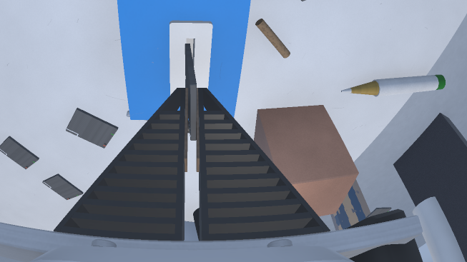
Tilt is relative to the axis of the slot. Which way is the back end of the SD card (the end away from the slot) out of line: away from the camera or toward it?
Toward it
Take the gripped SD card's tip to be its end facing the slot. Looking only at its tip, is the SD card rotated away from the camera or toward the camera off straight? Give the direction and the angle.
Away from the camera, 3°
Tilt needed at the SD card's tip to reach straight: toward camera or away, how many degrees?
Toward, 3°
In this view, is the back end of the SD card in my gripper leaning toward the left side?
No
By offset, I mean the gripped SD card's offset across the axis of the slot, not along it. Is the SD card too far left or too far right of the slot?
left
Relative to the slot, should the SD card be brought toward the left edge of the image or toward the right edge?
It should be brought toward the right edge.
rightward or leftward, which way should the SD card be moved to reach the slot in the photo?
rightward
